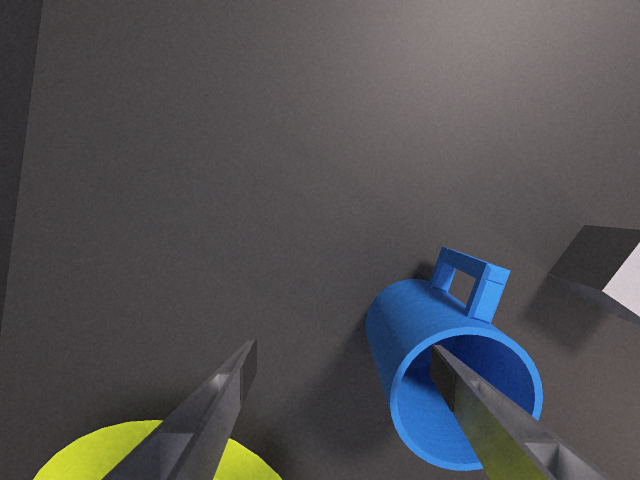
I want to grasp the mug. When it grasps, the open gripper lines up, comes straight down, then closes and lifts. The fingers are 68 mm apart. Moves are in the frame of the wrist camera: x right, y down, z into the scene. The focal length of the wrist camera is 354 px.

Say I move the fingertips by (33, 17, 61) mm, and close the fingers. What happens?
It's held firmly, and lifts cleanly.

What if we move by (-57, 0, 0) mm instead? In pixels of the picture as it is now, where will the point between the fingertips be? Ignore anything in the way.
(198, 358)

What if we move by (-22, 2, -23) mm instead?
(280, 387)

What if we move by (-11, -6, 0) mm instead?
(315, 342)

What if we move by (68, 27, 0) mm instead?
(517, 427)

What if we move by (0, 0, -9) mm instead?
(345, 366)

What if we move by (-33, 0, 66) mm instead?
(278, 320)

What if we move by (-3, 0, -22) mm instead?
(337, 380)
